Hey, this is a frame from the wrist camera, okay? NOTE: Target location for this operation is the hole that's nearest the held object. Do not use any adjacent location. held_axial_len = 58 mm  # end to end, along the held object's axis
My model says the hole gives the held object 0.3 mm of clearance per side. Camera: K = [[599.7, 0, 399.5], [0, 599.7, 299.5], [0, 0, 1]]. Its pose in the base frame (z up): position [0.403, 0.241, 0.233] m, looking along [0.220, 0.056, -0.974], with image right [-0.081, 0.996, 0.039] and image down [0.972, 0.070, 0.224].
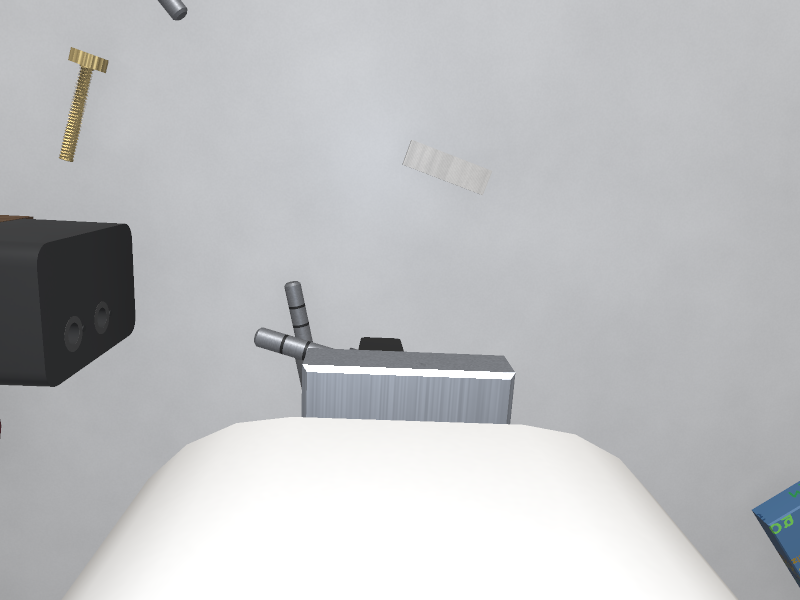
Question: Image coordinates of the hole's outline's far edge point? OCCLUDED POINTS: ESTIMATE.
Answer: (79, 334)
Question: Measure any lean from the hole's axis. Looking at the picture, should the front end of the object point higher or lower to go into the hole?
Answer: lower
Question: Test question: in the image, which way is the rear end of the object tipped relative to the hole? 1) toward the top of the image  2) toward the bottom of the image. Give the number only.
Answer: 2
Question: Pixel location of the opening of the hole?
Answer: (73, 333)
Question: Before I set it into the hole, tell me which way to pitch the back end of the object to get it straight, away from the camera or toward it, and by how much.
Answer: Away from the camera by 7.4°
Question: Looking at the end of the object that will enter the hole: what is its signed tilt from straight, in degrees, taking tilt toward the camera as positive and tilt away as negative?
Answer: -7.4°
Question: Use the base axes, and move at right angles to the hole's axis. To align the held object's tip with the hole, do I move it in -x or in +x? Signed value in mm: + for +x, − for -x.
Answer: +1.5
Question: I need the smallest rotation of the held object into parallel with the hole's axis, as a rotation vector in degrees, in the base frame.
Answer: [-11, 0, 11]
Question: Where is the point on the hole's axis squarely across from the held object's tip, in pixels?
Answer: (256, 341)
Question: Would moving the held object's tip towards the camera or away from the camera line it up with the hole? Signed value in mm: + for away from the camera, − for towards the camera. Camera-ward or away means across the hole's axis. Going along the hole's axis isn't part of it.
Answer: -0.2
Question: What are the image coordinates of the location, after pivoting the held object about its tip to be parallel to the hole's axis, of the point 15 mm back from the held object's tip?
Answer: (304, 337)
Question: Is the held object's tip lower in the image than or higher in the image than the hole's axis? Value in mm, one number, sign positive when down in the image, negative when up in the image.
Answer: -1.7
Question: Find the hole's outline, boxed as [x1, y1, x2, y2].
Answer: [68, 322, 79, 345]
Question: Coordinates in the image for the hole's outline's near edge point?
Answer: (68, 333)
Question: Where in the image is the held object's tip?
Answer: (256, 335)
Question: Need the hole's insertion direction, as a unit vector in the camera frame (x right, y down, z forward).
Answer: [-1.00, -0.04, -0.05]
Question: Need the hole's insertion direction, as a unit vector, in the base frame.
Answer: [0.03, -1.00, 0.00]
